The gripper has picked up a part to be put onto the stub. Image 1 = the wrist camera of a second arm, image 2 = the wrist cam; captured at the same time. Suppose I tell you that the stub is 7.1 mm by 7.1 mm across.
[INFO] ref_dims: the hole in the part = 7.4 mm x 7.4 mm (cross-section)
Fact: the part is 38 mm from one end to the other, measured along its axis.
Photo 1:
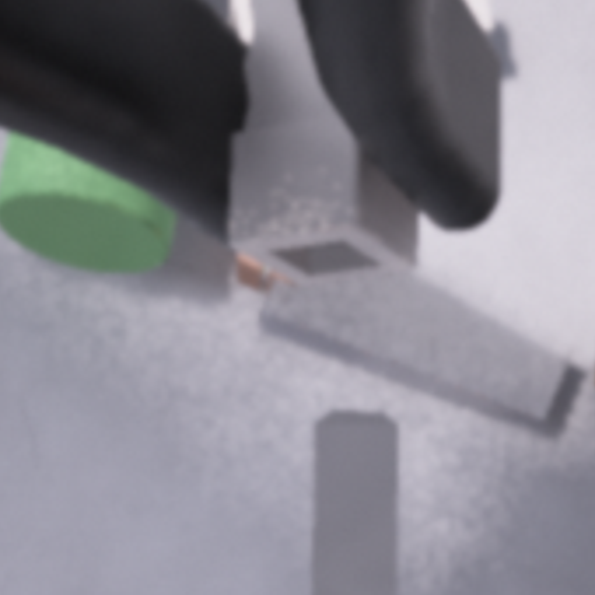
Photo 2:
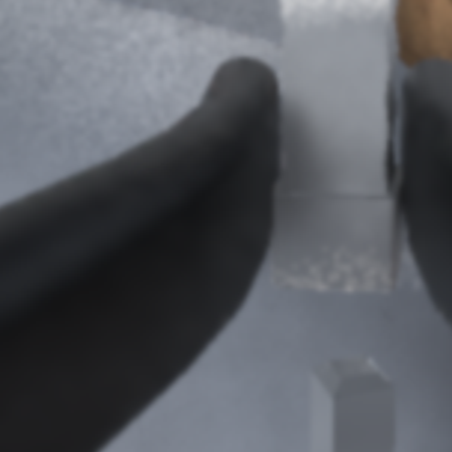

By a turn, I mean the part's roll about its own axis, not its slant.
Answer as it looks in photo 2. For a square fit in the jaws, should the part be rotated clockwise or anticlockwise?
Anticlockwise

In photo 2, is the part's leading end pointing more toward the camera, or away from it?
Away
